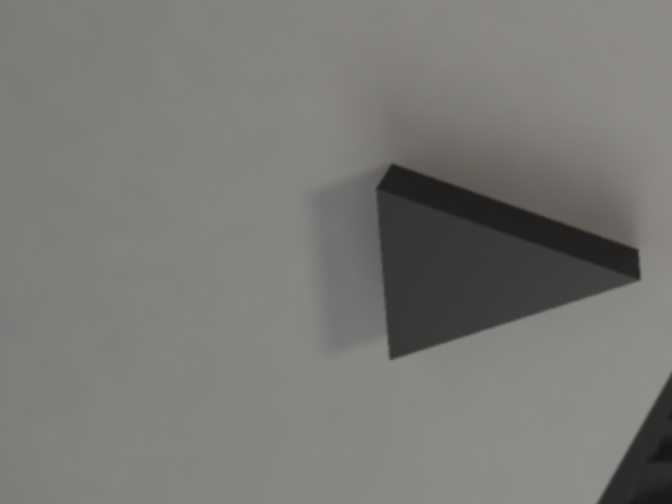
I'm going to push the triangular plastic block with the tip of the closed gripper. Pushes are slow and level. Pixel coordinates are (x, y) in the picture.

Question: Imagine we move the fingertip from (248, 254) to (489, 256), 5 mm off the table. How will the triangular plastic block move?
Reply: It slides along with almost no turn.
